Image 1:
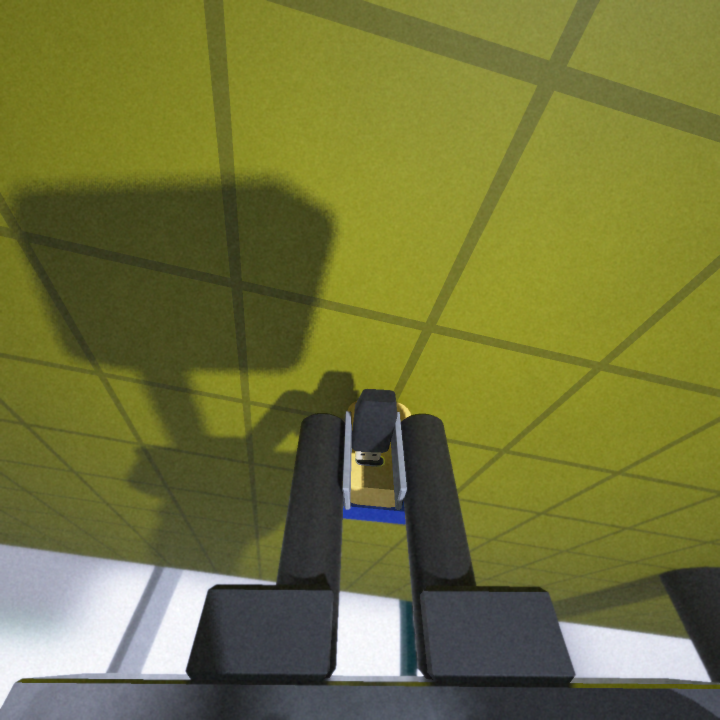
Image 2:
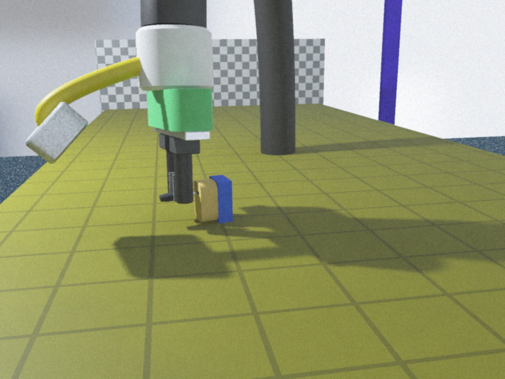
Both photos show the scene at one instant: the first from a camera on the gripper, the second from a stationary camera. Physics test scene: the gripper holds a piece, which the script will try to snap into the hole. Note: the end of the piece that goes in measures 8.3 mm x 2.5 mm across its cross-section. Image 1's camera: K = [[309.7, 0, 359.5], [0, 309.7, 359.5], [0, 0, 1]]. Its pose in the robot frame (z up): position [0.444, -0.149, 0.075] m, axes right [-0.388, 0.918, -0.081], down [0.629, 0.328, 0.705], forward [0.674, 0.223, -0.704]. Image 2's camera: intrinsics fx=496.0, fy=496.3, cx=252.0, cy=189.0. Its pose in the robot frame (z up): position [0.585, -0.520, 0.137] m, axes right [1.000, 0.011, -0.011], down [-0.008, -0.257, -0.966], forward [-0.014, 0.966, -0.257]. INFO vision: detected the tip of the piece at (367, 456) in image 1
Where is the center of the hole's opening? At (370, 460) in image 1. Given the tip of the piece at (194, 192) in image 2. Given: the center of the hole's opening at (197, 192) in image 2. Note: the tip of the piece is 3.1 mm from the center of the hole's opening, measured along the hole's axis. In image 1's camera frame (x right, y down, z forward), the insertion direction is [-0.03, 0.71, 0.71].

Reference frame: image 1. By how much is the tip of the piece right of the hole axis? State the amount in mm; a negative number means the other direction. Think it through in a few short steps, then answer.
Tip at (367, 456), hole at (370, 460)
Gap along the axis ≈ 3.1 mm
Pushed straight in, it lands at (367, 461)
Its miss has a component of 2.8 px left
Scale that way ≈ 3.03 px/mm
Offset = 2.8 / 3.03 = 0.9 mm
=> -0.9
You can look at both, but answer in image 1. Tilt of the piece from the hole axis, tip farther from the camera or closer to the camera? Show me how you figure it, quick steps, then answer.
If it were straight, the piece would be seen about 28° from end-on
It's seen about 32° from end-on
Its back end leans 32 - 28 = 4° farther from the camera, so its tip points closer to the camera
=> closer
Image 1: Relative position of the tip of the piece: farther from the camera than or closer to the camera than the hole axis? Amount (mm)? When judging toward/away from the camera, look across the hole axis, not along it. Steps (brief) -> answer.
Image 1: tip at (367, 456), hole at (370, 460)
Image 2: tip at (194, 192), hole at (197, 192)
Let g be the gap along the axis, d the offset away from image 1's camera, and s the offset to the right in image 1
s ≈ -0.9 mm
In image 1 it looks 0.9 mm out along the axis: 0.46 g + 0.89 d + 0.01 s = 0.9
In image 2 it looks 2.7 mm out along the axis: 0.97 g + 0.07 d + 0.22 s = 2.7
Solving: g = 3.0 mm, d = -0.5 mm
=> 0.5 mm closer
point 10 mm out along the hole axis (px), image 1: (371, 444)
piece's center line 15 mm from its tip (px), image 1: (372, 428)
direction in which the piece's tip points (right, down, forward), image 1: [-0.09, 0.75, 0.66]
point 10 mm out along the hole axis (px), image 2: (186, 194)
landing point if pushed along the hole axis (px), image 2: (198, 192)
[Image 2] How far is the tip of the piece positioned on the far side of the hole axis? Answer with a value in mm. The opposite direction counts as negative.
-1.0
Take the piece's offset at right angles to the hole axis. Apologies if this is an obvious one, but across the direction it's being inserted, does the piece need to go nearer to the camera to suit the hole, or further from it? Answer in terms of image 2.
further
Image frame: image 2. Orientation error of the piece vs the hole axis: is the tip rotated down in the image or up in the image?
up
